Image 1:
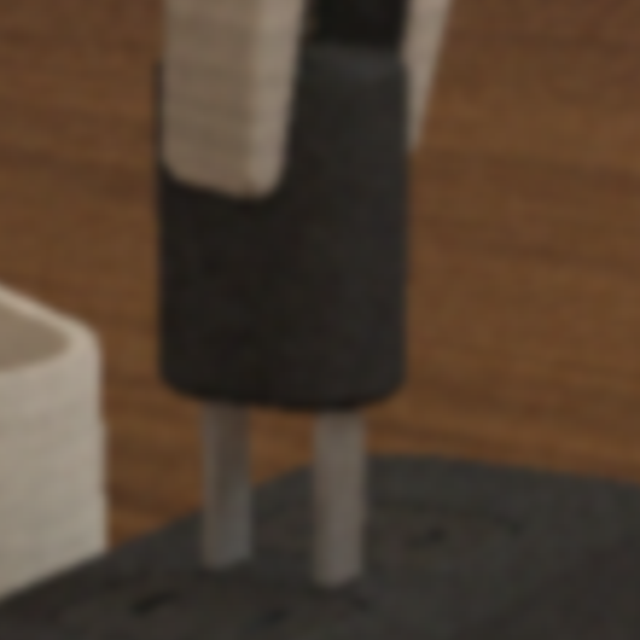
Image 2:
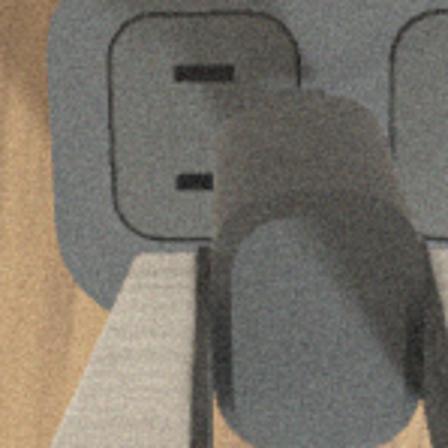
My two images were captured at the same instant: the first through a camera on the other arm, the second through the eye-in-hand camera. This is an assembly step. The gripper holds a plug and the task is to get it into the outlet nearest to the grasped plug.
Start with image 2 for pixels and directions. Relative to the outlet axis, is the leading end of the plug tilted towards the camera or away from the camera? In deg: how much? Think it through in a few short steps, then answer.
Leading end at (295, 149)
50 mm back along its center line: (318, 332)
If it were straight, that would be at (290, 331)
The difference has a component of 3.0 px towards the camera
At about 11.55 px/mm, that's 3.0 / 11.55 = 0.3 mm
Its tail end leans asin(0.3 / 50) = 0° that way
Answer: 0°

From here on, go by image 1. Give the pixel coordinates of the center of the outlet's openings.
(208, 612)

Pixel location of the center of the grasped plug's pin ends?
(282, 573)

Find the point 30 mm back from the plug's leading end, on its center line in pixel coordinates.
(282, 267)

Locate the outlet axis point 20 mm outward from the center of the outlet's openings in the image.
(201, 407)

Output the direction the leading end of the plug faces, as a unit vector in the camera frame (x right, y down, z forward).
[-0.02, 0.97, 0.25]

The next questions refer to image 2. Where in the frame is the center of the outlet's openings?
(204, 128)

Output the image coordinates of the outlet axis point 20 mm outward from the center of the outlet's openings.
(192, 184)

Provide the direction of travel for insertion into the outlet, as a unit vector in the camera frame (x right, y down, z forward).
[0.06, -0.24, 0.97]

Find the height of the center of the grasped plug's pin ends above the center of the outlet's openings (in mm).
1.4 mm

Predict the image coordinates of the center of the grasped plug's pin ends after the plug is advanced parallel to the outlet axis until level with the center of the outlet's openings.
(295, 146)

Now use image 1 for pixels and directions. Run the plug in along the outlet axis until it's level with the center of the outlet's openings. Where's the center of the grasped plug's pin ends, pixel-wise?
(282, 587)
